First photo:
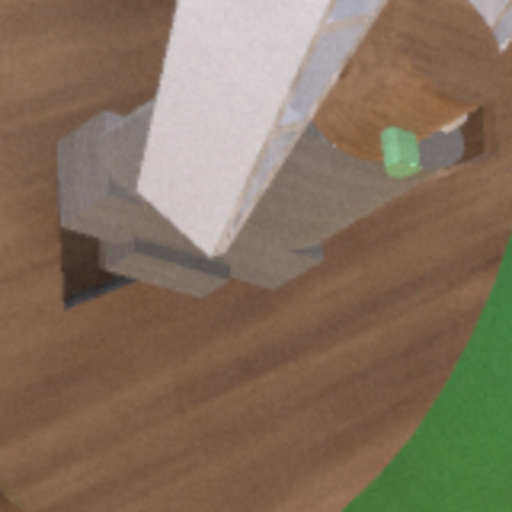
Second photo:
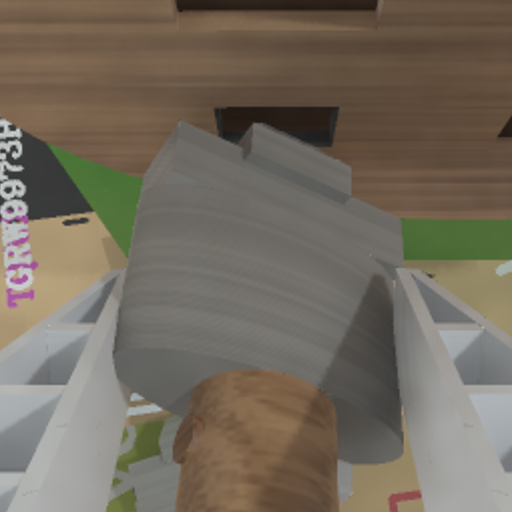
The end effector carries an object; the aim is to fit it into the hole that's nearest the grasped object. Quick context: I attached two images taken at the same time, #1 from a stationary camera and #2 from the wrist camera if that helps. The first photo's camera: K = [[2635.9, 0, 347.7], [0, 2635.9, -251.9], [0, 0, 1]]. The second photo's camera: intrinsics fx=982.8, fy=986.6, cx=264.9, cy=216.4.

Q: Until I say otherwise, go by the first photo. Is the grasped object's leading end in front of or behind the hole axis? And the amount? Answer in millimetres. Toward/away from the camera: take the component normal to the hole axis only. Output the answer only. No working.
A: 0.7 mm behind

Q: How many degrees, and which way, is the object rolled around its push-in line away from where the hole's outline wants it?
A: 29° clockwise.

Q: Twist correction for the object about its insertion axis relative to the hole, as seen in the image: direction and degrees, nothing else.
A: counterclockwise 29°

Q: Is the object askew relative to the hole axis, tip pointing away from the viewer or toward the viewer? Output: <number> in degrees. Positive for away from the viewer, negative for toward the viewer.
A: 12

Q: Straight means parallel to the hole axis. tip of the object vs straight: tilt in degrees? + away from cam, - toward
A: +12°

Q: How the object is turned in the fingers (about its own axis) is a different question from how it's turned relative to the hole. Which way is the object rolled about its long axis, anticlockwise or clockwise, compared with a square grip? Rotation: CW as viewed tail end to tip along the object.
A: Clockwise

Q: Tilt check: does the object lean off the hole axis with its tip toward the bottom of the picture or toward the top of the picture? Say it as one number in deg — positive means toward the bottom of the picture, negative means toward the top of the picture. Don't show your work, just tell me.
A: 28

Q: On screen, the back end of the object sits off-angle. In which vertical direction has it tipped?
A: Up
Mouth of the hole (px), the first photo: [102, 228]
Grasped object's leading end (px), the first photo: [125, 244]
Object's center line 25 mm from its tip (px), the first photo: [225, 181]
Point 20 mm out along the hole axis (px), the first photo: [200, 240]
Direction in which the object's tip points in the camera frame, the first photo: [-0.67, 0.50, 0.55]
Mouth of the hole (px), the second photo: [276, 128]
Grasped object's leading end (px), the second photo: [276, 155]
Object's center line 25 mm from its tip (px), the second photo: [271, 257]
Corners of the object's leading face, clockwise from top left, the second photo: [264, 123], [318, 148], [287, 186], [235, 163]
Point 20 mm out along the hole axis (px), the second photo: [276, 235]
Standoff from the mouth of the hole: 4.6 mm
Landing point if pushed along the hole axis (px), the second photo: [276, 132]
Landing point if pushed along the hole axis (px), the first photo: [103, 241]

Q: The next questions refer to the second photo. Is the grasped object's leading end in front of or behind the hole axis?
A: Behind

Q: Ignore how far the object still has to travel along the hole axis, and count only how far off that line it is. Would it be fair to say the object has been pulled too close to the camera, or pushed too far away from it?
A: pushed
